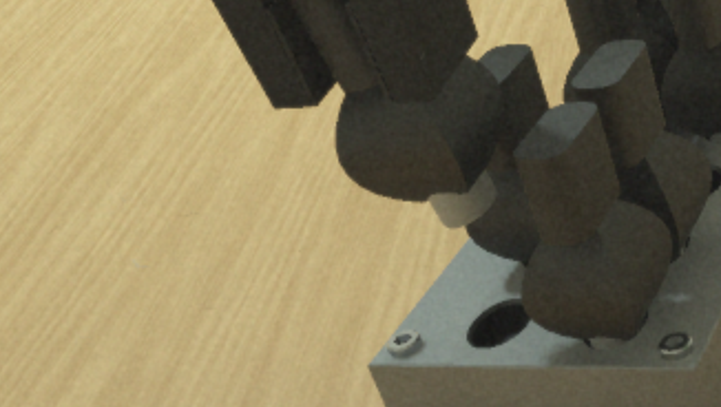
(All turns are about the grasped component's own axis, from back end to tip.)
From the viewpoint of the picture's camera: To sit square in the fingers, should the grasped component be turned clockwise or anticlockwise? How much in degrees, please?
0°
